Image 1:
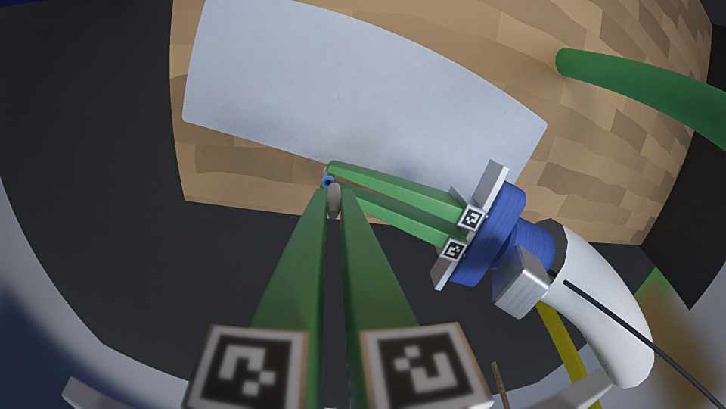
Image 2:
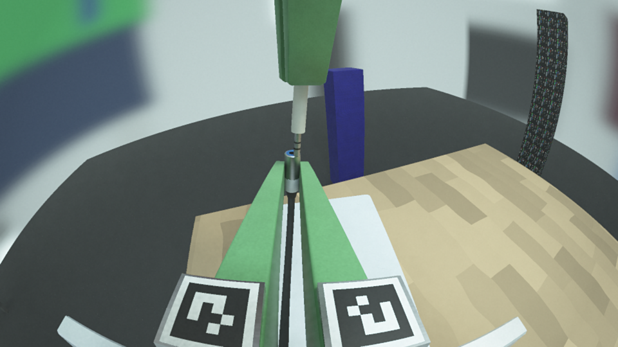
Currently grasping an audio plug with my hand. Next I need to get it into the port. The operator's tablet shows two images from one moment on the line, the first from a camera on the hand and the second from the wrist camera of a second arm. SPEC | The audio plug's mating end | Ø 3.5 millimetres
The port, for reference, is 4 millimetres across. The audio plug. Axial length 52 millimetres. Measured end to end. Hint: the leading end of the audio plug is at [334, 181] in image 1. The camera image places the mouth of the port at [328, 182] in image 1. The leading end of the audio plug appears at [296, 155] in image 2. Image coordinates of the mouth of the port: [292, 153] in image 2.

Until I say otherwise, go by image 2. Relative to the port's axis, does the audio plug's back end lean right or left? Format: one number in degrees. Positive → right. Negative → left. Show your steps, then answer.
Tip at [296, 155]
30 mm back along its center line: [300, 100]
If it were straight, that would be at [298, 101]
The difference has a component of 1.4 px right
At about 2.06 px/mm, that's 1.4 / 2.06 = 0.7 mm
Its back end leans asin(0.7 / 30) = 1° that way, so its tip points left
Final answer: 1

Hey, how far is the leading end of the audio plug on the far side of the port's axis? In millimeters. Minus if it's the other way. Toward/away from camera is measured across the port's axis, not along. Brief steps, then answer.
Image 2: tip at [296, 155], port at [292, 153]
Image 1: tip at [334, 181], port at [328, 182]
Let g be the gap along the axis, d the offset away from image 2's camera, and s the offset to the right in image 2
s ≈ 2.2 mm
In image 2 it looks -1.5 mm out along the axis: 0.9 g + 0.44 d = -1.5
In image 1 it looks 4.3 mm across the axis (right is positive): -0.97 d + 0.25 s = 4.3
Solving: g = 0.2 mm, d = -3.9 mm
Final answer: -3.9

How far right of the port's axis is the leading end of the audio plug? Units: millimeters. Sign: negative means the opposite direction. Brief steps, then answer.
Tip at [296, 155], port at [292, 153]
Gap along the axis ≈ 0.2 mm
Pushed straight in, it lands at [296, 156]
Its miss has a component of 4.1 px right
Scale that way ≈ 1.84 px/mm
Offset = 4.1 / 1.84 = 2.2 mm
Final answer: 2.2
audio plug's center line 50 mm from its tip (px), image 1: [333, 212]
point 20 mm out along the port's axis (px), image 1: [327, 193]
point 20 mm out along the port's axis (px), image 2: [293, 118]
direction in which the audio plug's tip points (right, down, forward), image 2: [-0.08, 0.86, 0.50]
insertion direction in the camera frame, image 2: [-0.06, 0.85, 0.52]
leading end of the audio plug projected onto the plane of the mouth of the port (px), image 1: [334, 181]

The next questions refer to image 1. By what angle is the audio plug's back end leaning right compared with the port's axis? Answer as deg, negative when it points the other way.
-1
